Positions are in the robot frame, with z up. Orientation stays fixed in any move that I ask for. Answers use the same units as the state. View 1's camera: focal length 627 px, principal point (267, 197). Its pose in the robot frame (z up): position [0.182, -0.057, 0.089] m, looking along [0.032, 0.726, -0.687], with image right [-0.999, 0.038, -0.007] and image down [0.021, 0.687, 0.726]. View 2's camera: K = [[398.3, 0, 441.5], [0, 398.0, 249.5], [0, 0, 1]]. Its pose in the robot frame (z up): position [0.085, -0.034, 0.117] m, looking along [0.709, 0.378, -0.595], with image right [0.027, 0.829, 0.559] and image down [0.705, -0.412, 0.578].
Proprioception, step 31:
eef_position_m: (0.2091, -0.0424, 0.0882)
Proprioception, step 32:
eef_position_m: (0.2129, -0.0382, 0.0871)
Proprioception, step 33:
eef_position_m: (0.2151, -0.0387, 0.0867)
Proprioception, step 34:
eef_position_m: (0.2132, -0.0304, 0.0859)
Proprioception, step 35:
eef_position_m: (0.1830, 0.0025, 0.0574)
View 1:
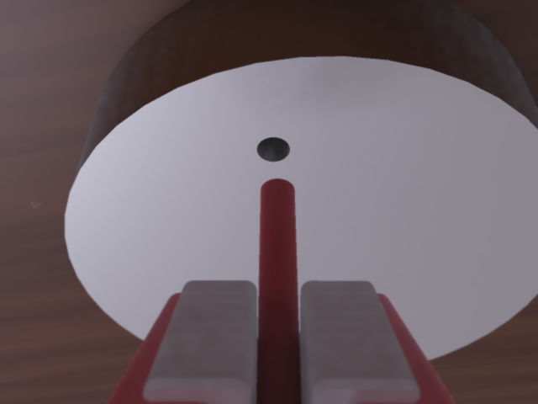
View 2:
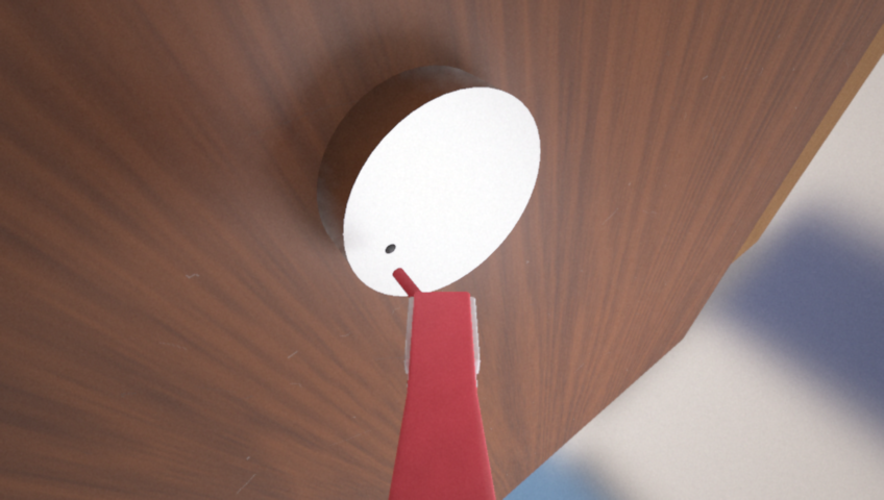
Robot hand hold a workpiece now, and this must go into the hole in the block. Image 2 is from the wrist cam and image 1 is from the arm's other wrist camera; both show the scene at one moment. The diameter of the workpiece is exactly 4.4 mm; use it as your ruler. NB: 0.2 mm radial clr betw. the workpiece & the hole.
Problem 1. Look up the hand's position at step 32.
(0.2129, -0.0382, 0.0871)
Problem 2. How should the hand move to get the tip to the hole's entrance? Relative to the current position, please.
(0.0006, 0.0037, -0.0117)
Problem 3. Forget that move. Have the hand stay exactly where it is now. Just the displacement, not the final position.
(0.0000, 0.0000, 0.0000)
